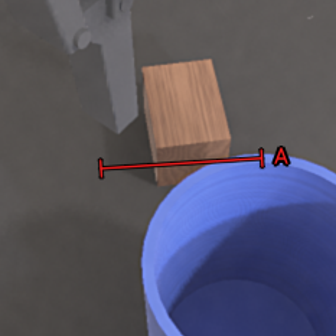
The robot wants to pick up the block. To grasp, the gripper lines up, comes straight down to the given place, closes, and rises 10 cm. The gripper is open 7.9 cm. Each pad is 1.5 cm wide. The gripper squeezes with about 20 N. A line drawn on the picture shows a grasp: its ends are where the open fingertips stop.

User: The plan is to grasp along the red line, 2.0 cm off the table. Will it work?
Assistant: Yes
